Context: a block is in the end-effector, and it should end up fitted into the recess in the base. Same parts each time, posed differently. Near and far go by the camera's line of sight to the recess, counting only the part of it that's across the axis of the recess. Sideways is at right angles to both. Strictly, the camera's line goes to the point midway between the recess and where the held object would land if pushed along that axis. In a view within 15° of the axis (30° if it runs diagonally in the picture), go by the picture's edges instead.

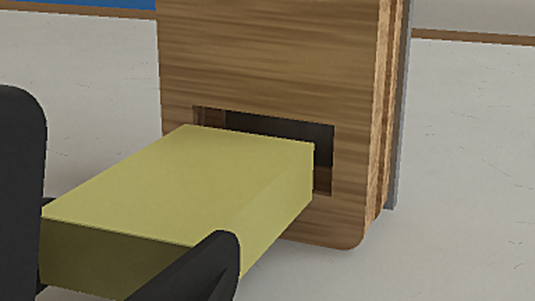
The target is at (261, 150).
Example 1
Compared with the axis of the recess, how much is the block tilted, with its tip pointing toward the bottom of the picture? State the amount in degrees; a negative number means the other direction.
0

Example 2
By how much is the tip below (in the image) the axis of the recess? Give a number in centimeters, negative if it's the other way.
0.00

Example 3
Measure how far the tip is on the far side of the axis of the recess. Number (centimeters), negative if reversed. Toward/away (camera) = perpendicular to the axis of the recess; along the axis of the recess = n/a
0.00

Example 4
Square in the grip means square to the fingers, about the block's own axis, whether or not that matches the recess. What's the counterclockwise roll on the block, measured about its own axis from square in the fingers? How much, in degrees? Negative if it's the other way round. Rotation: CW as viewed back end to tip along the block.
0

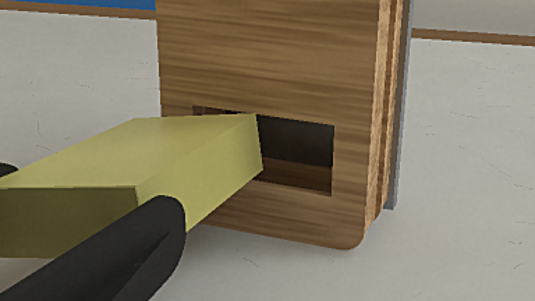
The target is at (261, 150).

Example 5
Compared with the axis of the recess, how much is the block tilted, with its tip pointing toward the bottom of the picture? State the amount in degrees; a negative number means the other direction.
1

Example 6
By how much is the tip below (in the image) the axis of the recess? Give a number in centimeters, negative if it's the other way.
-1.38

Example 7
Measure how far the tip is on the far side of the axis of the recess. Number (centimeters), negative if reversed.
1.46

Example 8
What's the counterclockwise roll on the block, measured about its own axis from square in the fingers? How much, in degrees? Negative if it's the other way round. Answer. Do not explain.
10

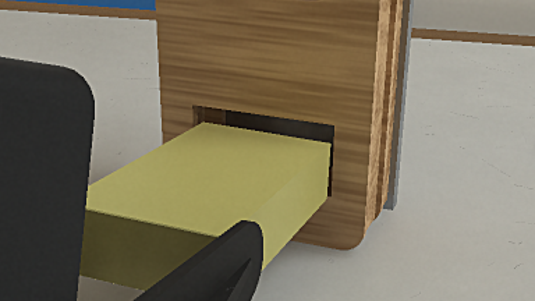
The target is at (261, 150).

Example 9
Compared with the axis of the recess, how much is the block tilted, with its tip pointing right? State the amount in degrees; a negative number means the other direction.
0

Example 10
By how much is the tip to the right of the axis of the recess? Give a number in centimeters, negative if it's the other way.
0.34

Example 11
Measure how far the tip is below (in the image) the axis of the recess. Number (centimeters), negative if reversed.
0.11

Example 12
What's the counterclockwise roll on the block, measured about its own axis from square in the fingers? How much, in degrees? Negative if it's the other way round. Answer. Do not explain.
-1

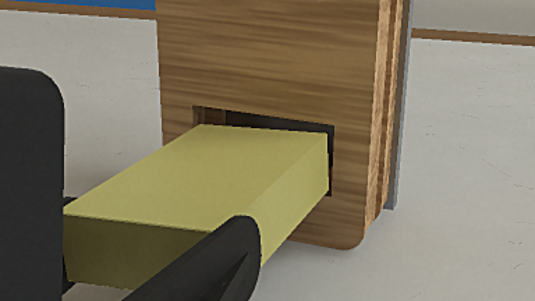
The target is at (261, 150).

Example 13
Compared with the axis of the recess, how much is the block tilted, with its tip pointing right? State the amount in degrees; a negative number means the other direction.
0

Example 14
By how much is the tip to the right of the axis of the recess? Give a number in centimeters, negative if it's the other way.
0.31

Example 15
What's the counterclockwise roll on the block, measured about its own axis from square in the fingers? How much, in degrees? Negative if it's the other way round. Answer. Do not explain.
0

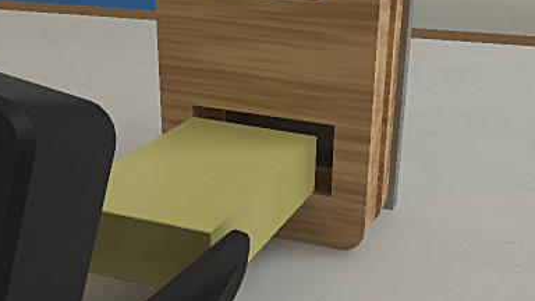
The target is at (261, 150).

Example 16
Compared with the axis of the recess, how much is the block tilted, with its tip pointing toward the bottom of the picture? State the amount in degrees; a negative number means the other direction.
0

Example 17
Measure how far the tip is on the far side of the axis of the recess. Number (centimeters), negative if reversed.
0.28

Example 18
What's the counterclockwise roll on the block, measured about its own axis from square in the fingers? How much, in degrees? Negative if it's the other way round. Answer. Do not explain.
8

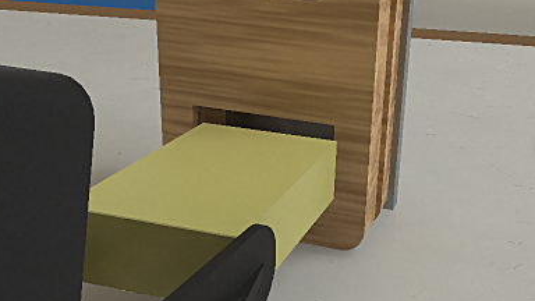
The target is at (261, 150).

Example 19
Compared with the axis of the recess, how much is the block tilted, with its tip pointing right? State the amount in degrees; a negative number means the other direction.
-2

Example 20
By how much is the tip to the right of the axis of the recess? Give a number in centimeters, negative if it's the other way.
0.74

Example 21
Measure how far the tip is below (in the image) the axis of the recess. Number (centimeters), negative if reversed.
-0.15

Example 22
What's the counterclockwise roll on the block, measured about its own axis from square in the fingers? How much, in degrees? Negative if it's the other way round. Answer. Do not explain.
0

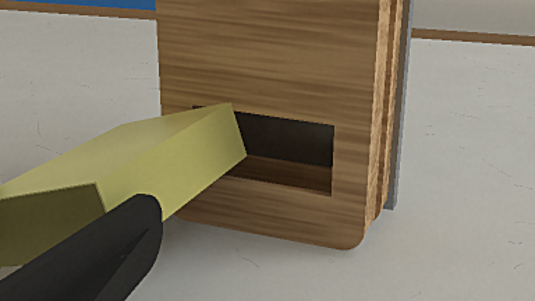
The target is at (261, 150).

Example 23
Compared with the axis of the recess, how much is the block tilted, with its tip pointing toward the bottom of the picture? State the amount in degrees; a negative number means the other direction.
0

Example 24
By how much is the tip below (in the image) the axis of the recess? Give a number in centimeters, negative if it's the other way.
-1.76

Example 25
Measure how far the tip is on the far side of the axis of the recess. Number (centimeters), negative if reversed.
2.21

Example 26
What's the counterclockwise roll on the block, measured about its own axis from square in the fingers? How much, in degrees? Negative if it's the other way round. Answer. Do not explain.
18

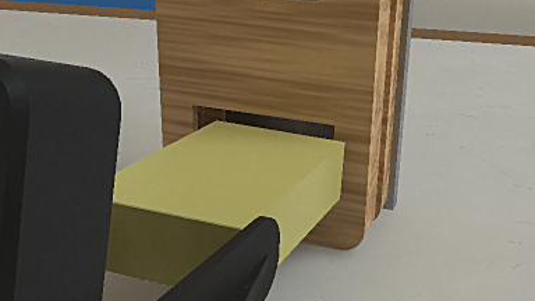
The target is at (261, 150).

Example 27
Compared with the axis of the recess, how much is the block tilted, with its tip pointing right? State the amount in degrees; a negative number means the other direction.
0

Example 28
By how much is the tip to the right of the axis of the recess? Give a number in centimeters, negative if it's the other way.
0.77

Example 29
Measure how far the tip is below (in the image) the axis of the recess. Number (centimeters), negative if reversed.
0.04

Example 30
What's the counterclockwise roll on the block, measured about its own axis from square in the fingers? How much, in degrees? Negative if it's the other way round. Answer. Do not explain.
0
